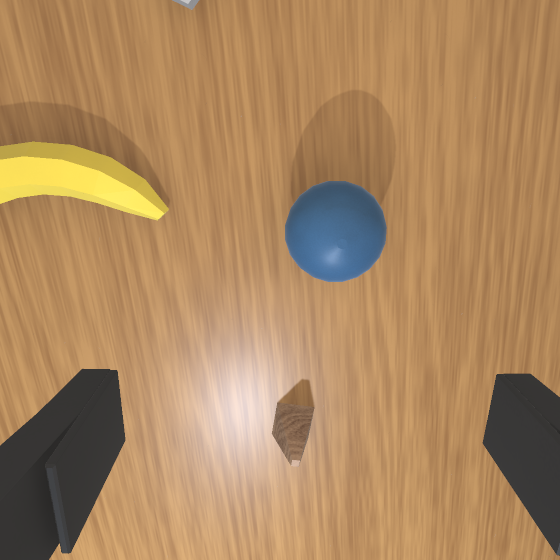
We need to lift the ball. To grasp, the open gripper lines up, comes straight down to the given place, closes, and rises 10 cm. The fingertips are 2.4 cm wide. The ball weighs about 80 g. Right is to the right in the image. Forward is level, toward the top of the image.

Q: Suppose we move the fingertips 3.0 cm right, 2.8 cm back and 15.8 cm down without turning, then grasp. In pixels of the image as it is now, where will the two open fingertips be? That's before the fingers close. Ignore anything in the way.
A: (254, 297) and (416, 299)

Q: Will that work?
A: No.
